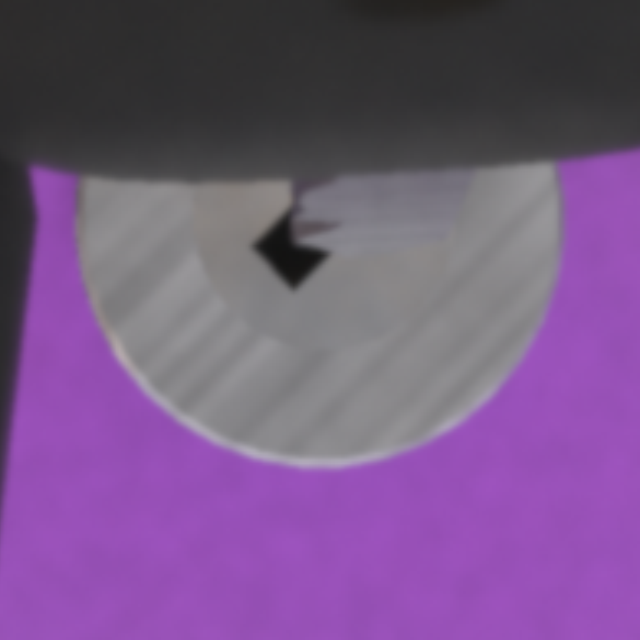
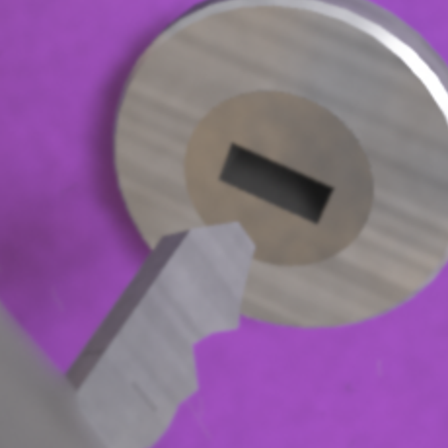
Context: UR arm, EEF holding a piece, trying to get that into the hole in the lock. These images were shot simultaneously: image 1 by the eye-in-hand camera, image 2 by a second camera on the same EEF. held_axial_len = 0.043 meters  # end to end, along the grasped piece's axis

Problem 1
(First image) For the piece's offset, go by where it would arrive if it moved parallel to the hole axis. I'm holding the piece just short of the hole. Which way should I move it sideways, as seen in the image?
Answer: Left.
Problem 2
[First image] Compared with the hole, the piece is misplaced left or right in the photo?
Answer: Right
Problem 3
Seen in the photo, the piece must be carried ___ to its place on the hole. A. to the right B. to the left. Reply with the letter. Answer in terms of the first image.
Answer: B
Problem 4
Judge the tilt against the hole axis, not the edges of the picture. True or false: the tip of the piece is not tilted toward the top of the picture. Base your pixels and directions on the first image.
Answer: True
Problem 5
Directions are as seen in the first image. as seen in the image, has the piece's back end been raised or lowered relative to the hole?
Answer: it's been raised.
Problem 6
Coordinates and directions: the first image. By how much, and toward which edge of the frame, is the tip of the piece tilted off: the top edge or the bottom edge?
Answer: 11° toward the bottom edge
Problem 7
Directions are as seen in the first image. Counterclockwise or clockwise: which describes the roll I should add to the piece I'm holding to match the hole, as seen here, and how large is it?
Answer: Counterclockwise, 41°.
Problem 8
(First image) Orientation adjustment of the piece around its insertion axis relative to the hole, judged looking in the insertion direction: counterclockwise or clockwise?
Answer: counterclockwise
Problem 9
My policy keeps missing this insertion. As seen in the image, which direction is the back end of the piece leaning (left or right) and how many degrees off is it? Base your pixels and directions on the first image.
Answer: Left, 8 degrees
